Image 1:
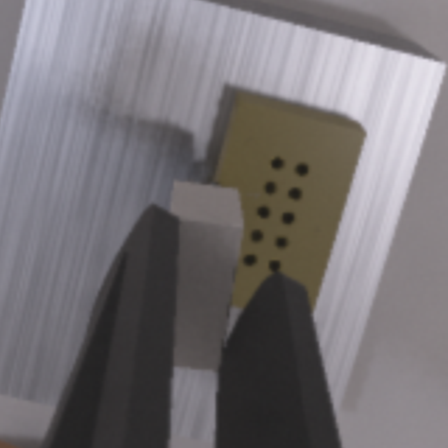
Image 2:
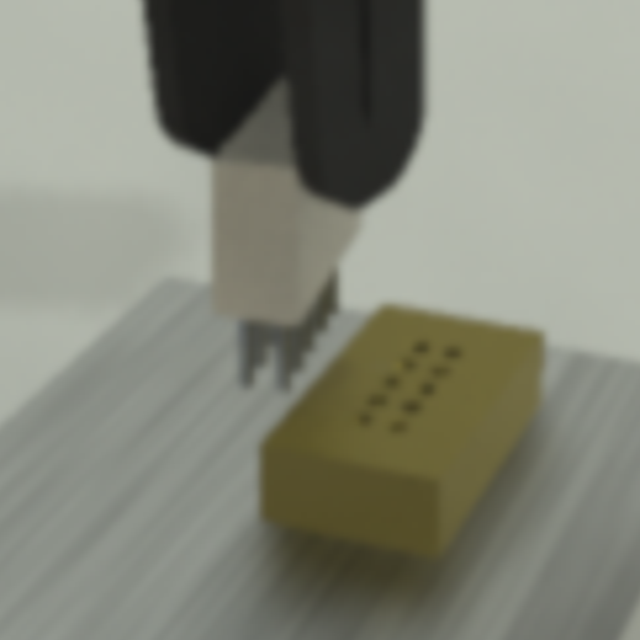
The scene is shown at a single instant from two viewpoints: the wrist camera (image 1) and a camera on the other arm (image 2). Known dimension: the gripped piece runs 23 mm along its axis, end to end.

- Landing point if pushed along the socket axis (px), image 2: (291, 387)
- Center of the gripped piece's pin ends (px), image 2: (290, 346)
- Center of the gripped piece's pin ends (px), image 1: (195, 235)
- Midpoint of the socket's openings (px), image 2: (409, 384)
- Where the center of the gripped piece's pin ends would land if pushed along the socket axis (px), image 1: (194, 226)
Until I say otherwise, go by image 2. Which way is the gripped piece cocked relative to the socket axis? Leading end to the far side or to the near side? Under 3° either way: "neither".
neither
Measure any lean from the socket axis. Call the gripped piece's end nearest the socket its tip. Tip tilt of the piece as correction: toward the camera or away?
As correction, the tip should be tilted 2° toward the camera.
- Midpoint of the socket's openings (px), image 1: (275, 215)
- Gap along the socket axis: 4 mm
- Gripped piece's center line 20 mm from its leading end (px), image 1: (197, 287)
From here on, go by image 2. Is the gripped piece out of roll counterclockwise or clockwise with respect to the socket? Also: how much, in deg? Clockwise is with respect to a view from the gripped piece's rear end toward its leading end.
Counterclockwise, 6°
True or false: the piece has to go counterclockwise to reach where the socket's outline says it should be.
False.
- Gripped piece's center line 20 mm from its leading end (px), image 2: (289, 151)
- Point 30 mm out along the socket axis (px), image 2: (411, 88)
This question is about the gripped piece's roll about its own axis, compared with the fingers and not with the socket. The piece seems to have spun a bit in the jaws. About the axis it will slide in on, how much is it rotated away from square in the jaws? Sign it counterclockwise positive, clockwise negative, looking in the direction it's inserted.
22°
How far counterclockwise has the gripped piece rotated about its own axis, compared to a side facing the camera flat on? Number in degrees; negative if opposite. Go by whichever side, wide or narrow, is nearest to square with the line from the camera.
-20
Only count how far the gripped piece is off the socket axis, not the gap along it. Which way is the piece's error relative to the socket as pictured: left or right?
Left
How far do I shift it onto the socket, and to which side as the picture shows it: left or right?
11 mm to the right
